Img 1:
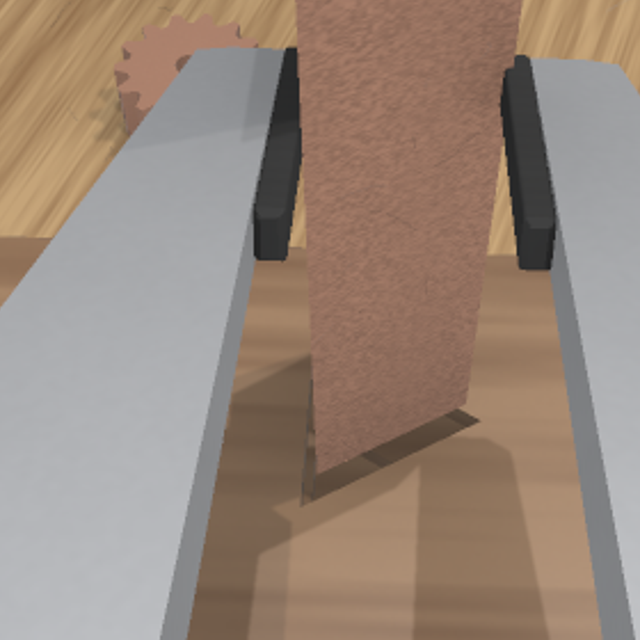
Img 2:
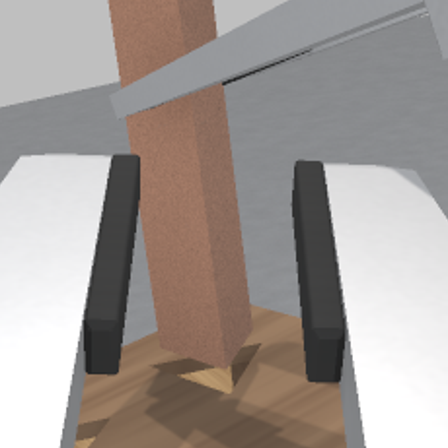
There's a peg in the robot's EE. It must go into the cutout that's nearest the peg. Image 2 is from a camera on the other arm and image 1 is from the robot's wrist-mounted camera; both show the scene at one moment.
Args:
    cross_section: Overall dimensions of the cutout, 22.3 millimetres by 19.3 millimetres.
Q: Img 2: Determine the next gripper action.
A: It's lined up and straight, so slide it straight in.
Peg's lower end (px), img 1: (370, 400)
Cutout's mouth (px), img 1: (365, 416)
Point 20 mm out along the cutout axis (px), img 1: (367, 316)
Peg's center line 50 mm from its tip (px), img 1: (377, 76)
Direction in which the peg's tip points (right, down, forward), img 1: [-0.02, 0.63, 0.78]
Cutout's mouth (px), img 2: (213, 367)
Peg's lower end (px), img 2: (213, 348)
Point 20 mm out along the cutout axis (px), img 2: (200, 266)
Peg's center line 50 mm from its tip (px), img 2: (177, 83)
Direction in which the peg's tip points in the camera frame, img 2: [0.13, 0.92, 0.36]
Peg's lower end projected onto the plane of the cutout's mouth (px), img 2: (215, 366)
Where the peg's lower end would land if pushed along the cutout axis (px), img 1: (369, 416)
